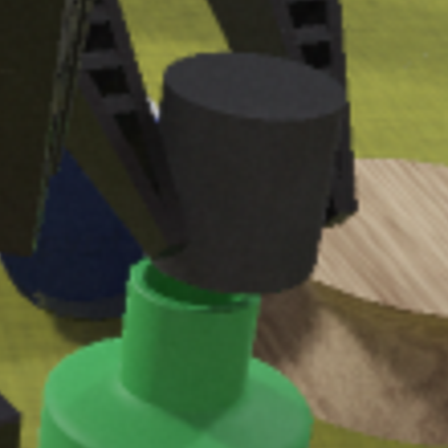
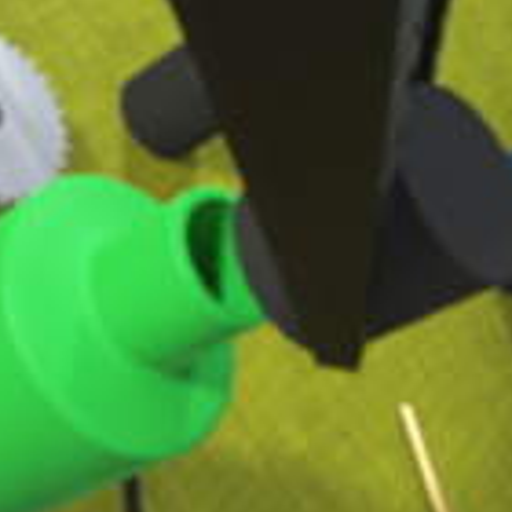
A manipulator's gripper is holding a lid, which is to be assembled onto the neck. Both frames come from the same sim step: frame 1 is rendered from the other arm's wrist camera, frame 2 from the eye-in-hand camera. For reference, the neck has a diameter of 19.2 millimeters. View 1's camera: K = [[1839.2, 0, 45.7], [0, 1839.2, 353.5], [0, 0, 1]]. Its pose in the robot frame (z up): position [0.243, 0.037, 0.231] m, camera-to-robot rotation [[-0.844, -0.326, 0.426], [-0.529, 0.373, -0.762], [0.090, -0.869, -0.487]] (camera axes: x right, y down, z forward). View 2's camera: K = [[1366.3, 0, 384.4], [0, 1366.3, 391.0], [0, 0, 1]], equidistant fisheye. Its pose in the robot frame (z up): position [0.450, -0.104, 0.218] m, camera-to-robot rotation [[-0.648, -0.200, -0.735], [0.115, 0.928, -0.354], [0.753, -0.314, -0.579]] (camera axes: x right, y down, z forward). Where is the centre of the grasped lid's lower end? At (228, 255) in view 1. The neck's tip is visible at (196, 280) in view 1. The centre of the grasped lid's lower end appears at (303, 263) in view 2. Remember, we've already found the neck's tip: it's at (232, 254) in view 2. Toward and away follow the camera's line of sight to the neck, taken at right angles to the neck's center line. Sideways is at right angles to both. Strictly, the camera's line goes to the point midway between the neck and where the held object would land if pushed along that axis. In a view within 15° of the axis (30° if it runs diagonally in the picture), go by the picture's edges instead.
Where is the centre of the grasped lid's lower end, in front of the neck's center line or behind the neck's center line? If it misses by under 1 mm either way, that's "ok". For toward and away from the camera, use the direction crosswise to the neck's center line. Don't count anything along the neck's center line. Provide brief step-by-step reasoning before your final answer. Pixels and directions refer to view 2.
View 2: leading end at (303, 263), neck at (232, 254)
View 1: leading end at (228, 255), neck at (196, 280)
Let g be the gap along the axis, d the offset away from view 2's camera, and s the offset downward in view 2
s ≈ 5.1 mm
In view 2 it looks 7.2 mm out along the axis: 0.78 g + 0.62 d - 0.01 s = 7.2
In view 1 it looks 4.0 mm across the axis (right is positive): 0.98 d + 0.18 s = 4.0
Solving: g = 6.8 mm, d = 3.1 mm
Answer: behind

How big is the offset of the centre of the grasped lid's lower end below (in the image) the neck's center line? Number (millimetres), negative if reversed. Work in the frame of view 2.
5.1
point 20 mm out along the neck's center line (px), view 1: (214, 153)
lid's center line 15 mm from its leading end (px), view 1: (243, 157)
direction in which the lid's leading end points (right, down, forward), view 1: [-0.09, 0.87, 0.49]
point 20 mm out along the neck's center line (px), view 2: (350, 190)
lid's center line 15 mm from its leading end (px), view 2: (395, 216)
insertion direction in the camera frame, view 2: [-0.75, 0.31, 0.58]
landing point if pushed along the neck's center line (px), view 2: (264, 283)
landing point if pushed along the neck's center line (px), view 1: (221, 298)

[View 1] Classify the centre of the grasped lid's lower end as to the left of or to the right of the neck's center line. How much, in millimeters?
4.0 mm right
